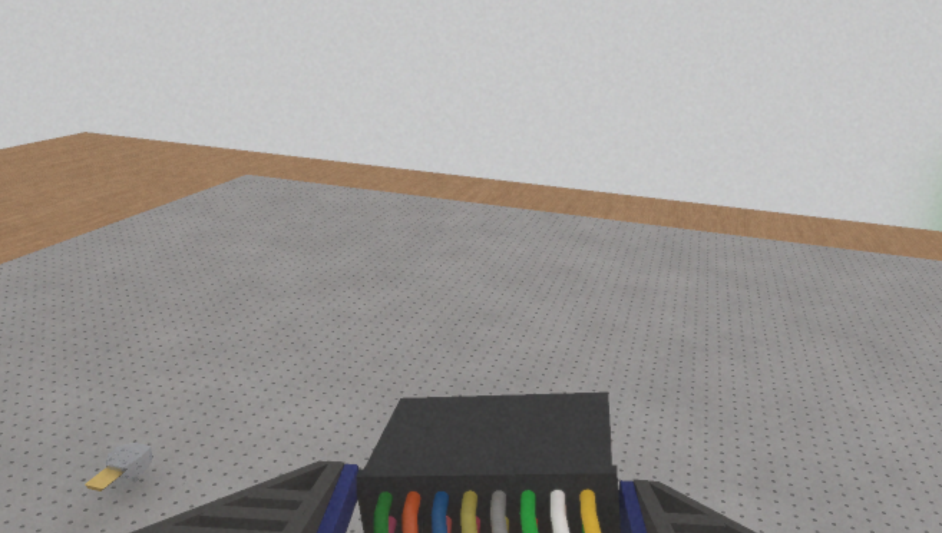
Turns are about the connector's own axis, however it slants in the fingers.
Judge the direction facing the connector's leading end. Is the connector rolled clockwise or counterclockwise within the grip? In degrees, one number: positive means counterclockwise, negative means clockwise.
-8.8

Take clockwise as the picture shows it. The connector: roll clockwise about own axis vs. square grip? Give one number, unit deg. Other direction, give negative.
-8.8
